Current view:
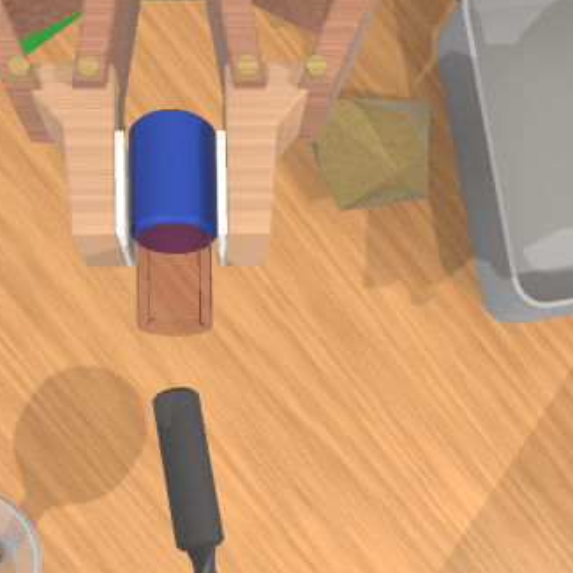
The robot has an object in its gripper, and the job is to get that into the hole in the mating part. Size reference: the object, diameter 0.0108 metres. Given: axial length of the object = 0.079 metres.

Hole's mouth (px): (175, 326)
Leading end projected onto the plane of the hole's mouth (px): (174, 323)
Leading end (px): (174, 393)
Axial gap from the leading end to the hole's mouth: 16.2 mm
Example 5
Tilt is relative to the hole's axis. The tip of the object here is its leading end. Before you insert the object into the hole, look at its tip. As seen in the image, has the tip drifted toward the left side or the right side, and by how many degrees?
The left side, 9 degrees
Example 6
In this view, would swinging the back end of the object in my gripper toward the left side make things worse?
No
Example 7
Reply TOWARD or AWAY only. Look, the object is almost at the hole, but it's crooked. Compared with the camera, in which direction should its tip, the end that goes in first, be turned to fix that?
TOWARD
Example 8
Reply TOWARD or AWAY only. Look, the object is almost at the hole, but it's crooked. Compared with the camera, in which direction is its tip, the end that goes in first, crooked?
AWAY
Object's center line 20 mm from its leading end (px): (189, 478)
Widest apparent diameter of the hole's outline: 52 px
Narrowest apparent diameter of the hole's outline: 14 px
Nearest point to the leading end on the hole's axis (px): (175, 395)
